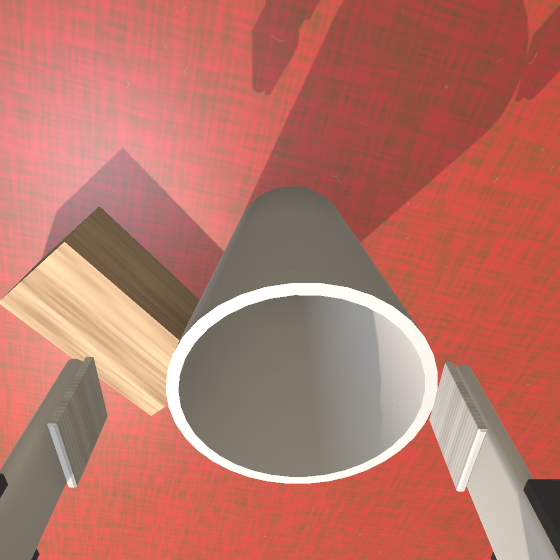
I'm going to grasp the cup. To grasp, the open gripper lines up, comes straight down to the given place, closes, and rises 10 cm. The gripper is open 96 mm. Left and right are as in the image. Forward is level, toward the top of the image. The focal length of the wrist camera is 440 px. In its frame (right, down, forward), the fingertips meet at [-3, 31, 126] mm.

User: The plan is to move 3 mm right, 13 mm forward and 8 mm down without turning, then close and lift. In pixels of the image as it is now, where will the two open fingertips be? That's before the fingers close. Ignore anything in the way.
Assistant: [112, 332] and [445, 337]

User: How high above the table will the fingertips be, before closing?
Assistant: 98 mm

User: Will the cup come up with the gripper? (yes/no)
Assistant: yes

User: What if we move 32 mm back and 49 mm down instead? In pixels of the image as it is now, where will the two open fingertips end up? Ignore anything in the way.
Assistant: [157, 360] and [386, 364]

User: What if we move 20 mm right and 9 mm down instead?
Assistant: [177, 365] and [491, 369]

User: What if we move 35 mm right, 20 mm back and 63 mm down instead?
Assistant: [243, 317] and [463, 321]

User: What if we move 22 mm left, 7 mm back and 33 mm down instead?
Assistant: [76, 335] and [344, 339]

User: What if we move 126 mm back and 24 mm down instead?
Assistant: [172, 548] and [374, 549]

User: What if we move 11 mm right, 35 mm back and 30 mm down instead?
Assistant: [176, 398] and [424, 402]

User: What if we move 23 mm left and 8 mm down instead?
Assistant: [35, 367] and [353, 372]

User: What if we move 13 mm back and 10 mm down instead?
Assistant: [120, 395] and [419, 399]
